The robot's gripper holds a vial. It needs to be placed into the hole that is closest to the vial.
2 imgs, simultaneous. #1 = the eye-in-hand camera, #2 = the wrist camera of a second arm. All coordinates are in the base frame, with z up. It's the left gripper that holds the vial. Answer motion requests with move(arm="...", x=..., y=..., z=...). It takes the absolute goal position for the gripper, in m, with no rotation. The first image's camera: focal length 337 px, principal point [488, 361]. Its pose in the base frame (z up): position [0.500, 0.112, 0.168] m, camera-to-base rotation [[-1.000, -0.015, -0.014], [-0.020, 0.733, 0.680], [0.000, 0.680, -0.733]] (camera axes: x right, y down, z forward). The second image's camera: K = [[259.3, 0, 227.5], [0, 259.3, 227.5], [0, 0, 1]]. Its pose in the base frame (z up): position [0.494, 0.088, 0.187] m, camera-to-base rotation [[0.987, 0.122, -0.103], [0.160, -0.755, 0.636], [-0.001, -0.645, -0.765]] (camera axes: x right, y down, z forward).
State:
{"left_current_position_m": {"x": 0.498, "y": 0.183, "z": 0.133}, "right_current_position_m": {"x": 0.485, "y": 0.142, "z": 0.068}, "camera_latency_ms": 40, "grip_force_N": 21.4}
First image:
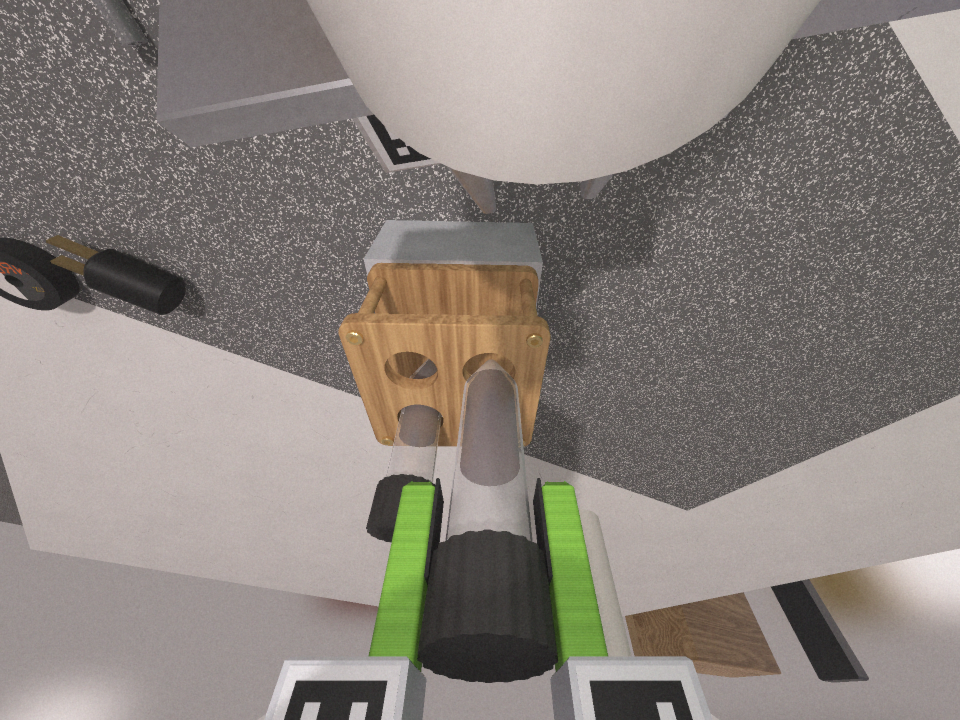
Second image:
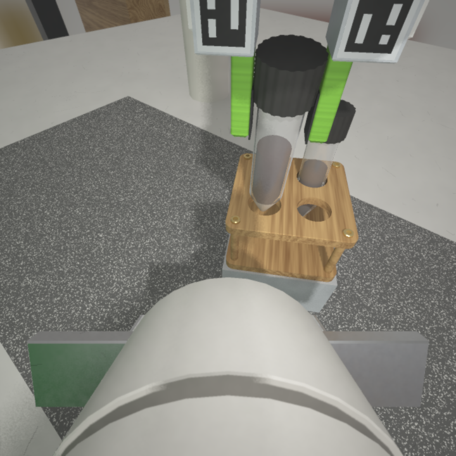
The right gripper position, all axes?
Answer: {"x": 0.485, "y": 0.142, "z": 0.068}
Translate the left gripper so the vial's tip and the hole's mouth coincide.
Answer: move(arm="left", x=0.499, y=0.188, z=0.132)
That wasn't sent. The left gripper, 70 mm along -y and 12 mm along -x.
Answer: move(arm="left", x=0.486, y=0.113, z=0.133)
